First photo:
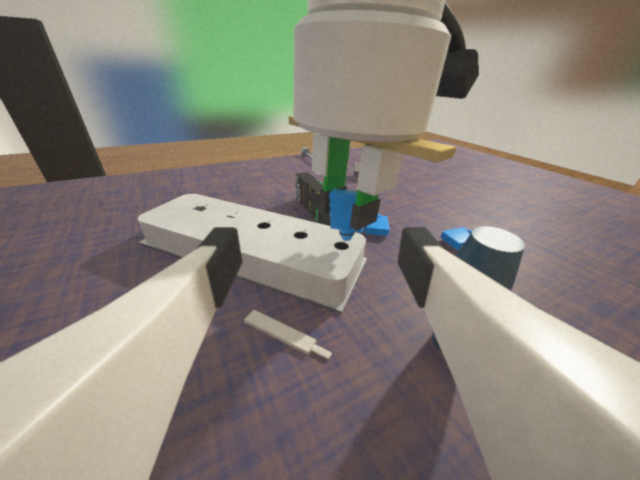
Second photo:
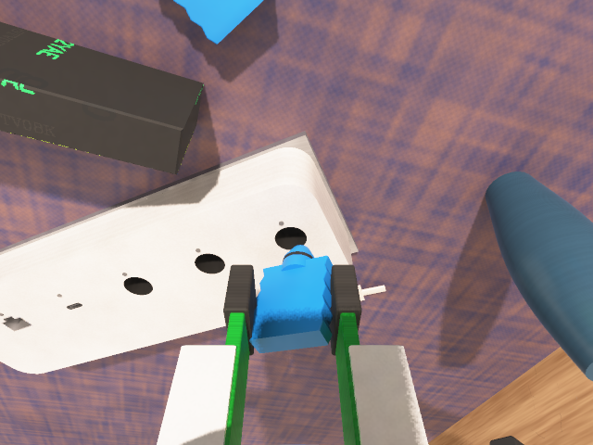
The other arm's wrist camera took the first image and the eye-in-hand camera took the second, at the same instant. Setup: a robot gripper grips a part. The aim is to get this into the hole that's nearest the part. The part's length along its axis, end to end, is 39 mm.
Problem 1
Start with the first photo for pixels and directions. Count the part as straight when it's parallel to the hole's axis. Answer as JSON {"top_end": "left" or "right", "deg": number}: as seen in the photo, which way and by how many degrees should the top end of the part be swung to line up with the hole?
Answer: {"top_end": "right", "deg": 5}
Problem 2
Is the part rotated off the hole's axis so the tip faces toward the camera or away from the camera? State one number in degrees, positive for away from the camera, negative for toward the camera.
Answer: -5
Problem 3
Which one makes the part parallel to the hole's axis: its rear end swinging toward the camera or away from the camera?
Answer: toward
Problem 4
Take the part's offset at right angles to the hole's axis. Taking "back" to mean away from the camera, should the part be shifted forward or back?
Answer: back
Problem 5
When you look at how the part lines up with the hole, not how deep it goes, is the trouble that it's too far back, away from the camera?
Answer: No
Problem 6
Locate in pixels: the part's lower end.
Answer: [346, 239]
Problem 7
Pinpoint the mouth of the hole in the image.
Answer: [341, 245]
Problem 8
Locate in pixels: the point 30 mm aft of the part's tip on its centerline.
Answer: [347, 204]
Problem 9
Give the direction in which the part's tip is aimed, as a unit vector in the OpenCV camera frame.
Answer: [0.04, 0.88, 0.47]
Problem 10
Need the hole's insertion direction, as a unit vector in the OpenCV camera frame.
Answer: [-0.04, 0.83, 0.55]
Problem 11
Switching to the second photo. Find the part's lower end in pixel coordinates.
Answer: [301, 251]
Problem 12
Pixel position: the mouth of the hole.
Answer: [290, 238]
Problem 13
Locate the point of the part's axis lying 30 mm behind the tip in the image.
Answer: [291, 316]
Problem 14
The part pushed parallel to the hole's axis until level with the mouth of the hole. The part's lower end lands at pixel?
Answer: [300, 236]
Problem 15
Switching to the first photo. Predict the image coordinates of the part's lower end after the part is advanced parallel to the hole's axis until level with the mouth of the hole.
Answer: [345, 247]
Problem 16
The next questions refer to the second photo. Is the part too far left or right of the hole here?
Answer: right
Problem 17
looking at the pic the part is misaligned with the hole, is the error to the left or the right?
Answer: to the right
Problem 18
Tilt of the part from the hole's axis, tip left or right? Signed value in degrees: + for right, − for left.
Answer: 7
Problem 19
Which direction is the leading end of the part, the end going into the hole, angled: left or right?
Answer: right
